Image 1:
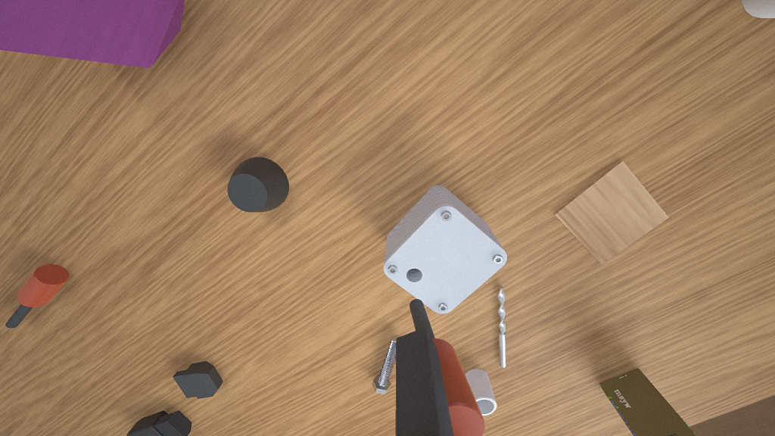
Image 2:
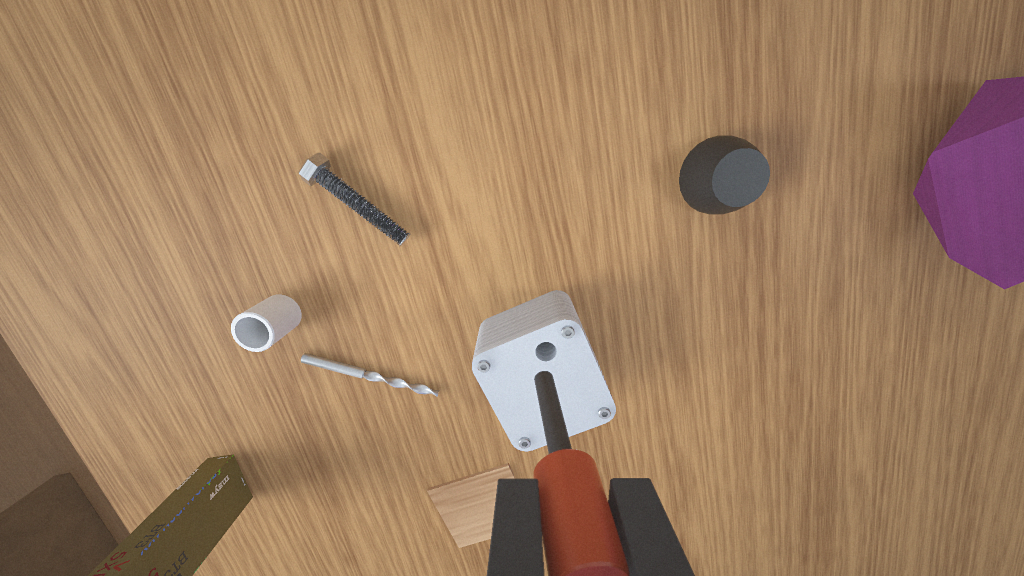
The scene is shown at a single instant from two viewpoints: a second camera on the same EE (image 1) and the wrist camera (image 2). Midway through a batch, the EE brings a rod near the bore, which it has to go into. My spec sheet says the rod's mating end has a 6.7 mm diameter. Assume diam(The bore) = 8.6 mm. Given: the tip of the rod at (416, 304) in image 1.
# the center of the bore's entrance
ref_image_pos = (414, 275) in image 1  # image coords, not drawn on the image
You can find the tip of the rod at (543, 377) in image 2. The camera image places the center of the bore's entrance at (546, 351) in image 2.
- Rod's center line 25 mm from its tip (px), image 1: (425, 336)
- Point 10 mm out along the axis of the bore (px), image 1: (415, 286)
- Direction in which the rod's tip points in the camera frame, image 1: [-0.06, -0.22, 0.97]
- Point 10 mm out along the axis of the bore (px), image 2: (547, 363)
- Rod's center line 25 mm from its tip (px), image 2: (556, 432)
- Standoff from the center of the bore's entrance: 21.6 mm
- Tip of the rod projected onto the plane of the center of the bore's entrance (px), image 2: (540, 349)
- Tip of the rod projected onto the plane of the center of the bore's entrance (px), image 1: (414, 279)
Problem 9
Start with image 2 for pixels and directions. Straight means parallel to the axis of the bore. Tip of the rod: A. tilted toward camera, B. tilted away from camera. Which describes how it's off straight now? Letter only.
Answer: A
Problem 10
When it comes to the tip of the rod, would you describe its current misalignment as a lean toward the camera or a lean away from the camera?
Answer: Toward
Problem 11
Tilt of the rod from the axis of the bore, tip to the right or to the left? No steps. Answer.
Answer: Left
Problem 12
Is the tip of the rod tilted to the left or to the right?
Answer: The tip is tilted to the left.
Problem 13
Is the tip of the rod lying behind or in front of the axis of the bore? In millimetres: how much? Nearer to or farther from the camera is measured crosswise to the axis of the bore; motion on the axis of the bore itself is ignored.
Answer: In front, 1.2 mm
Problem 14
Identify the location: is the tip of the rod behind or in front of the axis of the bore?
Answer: In front
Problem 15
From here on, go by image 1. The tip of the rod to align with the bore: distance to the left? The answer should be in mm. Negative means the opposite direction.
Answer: 0.0
